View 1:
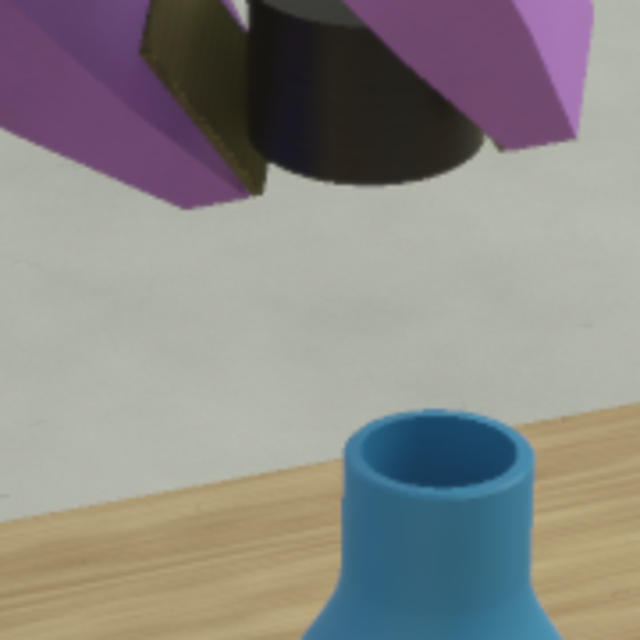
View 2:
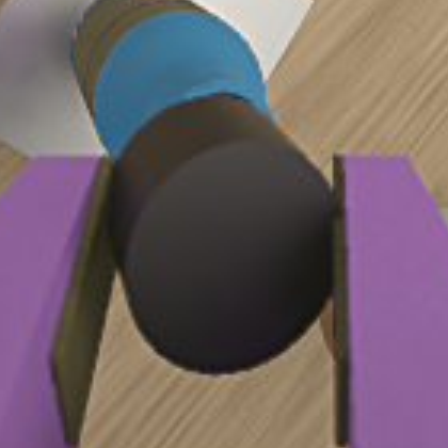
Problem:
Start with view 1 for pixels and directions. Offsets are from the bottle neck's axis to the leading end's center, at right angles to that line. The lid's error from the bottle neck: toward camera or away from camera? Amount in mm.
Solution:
Away from camera, 7 mm.
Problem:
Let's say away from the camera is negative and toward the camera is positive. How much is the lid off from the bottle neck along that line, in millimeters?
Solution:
-7 mm
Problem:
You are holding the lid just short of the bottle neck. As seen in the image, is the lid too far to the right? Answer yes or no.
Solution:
No
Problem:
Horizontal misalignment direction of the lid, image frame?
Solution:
left
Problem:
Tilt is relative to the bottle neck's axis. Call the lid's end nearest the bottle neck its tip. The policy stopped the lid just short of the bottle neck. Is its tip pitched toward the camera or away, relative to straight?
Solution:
Its tip is pitched away from the camera.
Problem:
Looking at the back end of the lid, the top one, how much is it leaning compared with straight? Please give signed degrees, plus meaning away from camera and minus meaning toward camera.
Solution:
-3°
